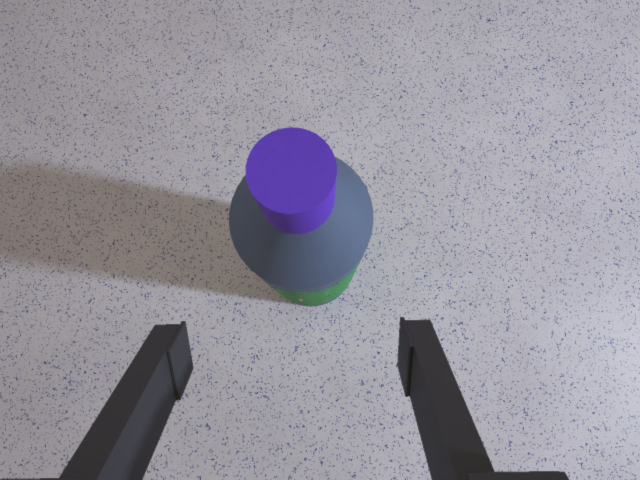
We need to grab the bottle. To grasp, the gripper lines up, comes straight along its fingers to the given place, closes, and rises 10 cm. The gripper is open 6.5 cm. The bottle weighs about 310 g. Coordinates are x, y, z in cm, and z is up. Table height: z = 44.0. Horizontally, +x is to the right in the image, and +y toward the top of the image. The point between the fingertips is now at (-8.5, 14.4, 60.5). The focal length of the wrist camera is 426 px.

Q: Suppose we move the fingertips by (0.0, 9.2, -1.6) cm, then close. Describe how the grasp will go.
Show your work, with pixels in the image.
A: Open fingertips: (218, 103) and (383, 99)
Their height above the table: 14.9 cm
Way in: clear.
The fingers overlap it by 4.3 cm from their tips.
They meet a corner or a slope.
That's too steep for friction to hold.
Answer: It slips out as the fingers close.
